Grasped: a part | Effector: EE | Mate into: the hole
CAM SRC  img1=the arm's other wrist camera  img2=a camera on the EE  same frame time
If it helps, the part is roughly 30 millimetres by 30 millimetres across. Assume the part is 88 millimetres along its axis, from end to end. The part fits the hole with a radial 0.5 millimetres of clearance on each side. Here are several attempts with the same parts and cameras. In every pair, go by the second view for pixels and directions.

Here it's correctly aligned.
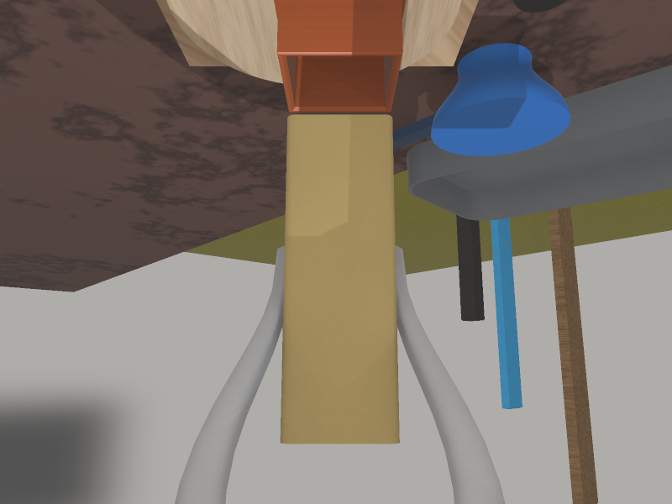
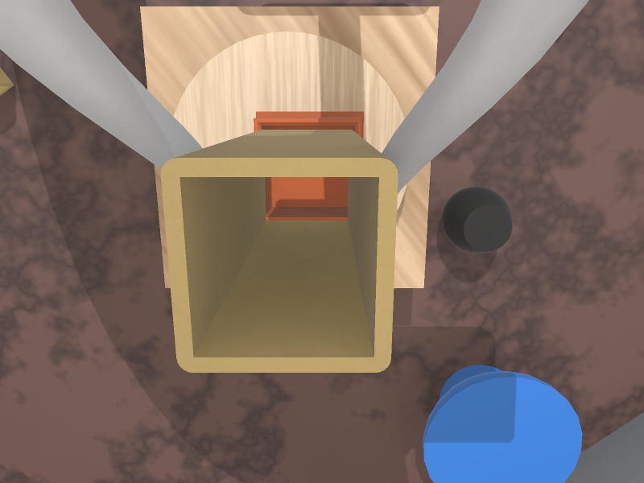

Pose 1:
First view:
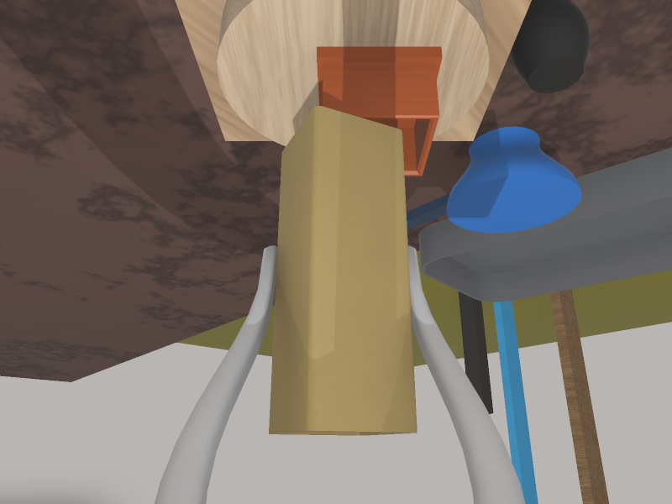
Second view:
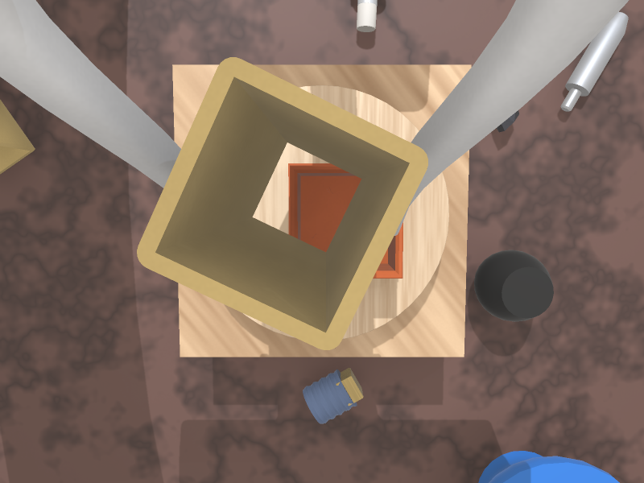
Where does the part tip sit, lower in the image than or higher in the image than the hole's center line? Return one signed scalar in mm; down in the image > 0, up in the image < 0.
-7.7
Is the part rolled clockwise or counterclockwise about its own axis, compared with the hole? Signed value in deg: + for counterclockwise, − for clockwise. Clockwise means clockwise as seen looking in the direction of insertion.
-26
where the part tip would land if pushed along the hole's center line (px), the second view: (307, 198)
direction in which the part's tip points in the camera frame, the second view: [0.00, -0.11, 0.99]
